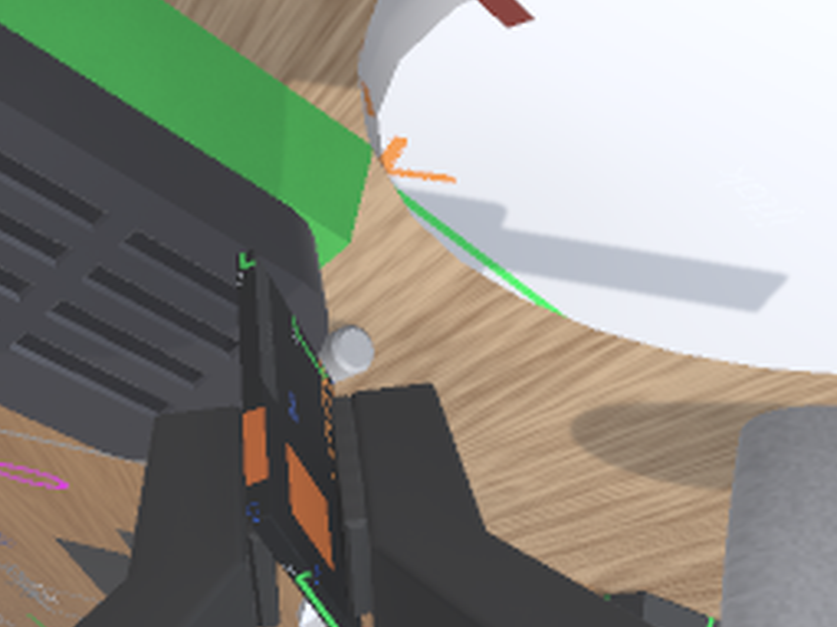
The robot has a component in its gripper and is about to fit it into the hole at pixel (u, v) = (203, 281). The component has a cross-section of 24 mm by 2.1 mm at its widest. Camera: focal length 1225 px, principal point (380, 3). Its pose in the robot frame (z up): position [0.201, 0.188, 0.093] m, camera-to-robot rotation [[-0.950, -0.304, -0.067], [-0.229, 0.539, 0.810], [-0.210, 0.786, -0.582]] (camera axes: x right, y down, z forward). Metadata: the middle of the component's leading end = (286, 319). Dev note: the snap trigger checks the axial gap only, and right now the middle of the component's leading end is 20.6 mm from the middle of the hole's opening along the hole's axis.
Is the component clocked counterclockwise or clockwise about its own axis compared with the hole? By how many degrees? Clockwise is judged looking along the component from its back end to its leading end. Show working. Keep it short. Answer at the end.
Across its leading end, its midline runs from (277, 322) to (295, 316)
Matched to the hole, that would run from (280, 325) to (292, 314)
So it's rolled about 25° clockwise
Answer: 25 degrees clockwise
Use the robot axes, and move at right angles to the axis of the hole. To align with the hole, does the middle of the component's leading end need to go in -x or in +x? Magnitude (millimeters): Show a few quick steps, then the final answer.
Move right ≈ -9.5 mm, along [-0.92, -0.17, -0.36]
Move away from the camera ≈ 12.8 mm, along [-0.30, 0.89, 0.35]
x: -9.5 × -0.92 + 12.8 × -0.3 = 4.9 mm
Answer: 4.9 mm +x
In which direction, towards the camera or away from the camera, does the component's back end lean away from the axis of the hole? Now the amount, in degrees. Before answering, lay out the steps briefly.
If it were straight, the component would be seen about 47° from end-on
It's seen about 48° from end-on
Its back end leans 48 - 47 = 1° away from the camera, so its leading end points towards the camera
Answer: 1 degree away
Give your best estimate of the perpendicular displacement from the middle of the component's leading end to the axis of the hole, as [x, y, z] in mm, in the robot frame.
[4.8, 12.9, 7.9]
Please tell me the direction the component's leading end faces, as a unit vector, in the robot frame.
[0.24, 0.40, -0.89]
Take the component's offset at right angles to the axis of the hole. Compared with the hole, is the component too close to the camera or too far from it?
Too close
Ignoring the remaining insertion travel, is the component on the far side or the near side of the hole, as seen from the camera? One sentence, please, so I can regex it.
It is on the near side.
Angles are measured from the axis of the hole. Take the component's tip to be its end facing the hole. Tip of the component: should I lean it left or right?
Left.
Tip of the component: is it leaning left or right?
Right.
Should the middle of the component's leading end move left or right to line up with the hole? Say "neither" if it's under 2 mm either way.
left
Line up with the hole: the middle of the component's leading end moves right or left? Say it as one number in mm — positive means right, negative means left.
-9.5
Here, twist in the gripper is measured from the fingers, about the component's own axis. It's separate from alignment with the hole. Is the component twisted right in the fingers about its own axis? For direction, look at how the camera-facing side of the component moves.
no
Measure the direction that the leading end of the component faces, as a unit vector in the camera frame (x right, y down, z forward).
[-0.13, -0.55, 0.82]
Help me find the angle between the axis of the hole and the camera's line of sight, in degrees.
45
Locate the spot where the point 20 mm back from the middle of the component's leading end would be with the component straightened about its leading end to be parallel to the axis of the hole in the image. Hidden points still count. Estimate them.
(307, 470)
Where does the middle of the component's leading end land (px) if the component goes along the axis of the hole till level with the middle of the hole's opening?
(269, 198)
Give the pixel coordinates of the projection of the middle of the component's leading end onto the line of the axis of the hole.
(211, 407)
